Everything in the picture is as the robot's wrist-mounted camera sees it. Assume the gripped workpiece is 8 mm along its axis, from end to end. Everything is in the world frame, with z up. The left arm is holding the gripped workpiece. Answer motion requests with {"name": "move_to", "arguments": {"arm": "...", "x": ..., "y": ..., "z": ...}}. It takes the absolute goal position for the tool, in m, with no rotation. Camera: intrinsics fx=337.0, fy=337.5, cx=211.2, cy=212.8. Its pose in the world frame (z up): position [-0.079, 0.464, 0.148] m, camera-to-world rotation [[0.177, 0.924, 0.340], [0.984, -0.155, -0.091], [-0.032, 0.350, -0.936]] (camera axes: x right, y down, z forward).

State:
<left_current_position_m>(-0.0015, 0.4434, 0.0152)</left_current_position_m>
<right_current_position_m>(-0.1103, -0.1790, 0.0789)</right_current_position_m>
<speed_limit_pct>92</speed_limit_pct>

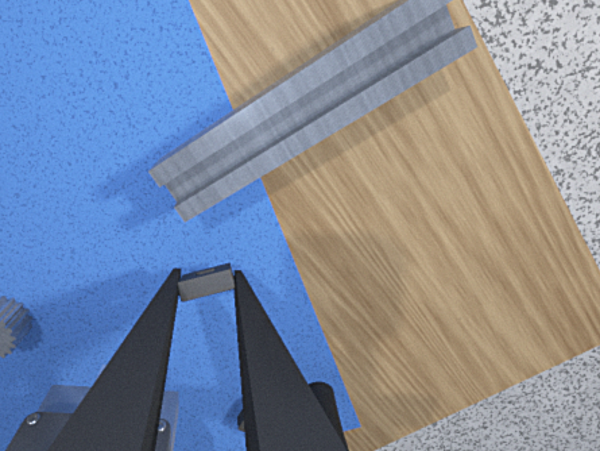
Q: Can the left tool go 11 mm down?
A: {"name": "move_to", "arguments": {"arm": "left", "x": -0.0015, "y": 0.4434, "z": 0.0042}}

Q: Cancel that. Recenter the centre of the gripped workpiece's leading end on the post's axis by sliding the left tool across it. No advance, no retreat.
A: {"name": "move_to", "arguments": {"arm": "left", "x": -0.0100, "y": 0.4044, "z": 0.0352}}
